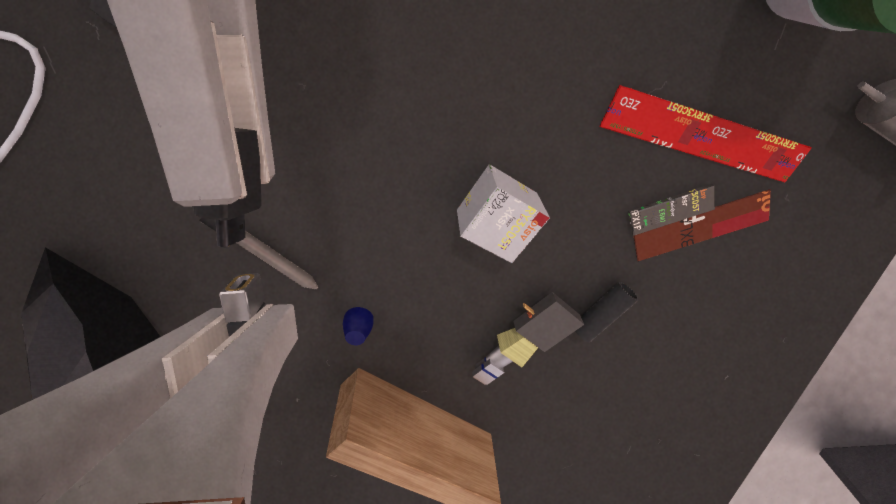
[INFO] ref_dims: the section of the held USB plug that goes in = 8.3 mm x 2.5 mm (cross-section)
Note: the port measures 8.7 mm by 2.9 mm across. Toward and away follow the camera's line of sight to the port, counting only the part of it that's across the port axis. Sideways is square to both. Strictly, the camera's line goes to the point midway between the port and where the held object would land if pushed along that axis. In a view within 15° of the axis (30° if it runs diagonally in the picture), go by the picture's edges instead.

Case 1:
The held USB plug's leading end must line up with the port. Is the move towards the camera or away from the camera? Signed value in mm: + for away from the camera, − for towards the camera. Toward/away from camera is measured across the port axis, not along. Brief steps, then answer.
Tip at (231, 242), port at (240, 282)
Gap along the axis ≈ 13.3 mm
Pushed straight in, it lands at (243, 296)
Its miss has a component of 14.7 px towards the camera
Scale that way ≈ 1.47 px/mm
Offset = 14.7 / 1.47 = 10.0 mm
Answer: 10.0

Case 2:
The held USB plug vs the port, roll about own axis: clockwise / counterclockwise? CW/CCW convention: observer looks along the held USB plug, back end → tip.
Clockwise

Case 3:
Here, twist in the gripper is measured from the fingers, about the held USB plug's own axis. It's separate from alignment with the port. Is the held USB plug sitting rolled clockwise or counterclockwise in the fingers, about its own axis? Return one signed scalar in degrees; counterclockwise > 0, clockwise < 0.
-14

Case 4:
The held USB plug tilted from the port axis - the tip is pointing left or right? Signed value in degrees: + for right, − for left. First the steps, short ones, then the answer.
Tip at (231, 242)
10 mm back along its center line: (229, 198)
If it were straight, that would be at (222, 198)
The difference has a component of 6.7 px right
At about 5.19 px/mm, that's 6.7 / 5.19 = 1.3 mm
Its back end leans asin(1.3 / 10) = 7° that way, so its tip points left
Answer: -7
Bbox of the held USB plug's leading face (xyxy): [217, 237, 245, 247]
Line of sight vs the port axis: 70 degrees
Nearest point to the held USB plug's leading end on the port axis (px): (229, 231)
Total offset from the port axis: 10.0 mm
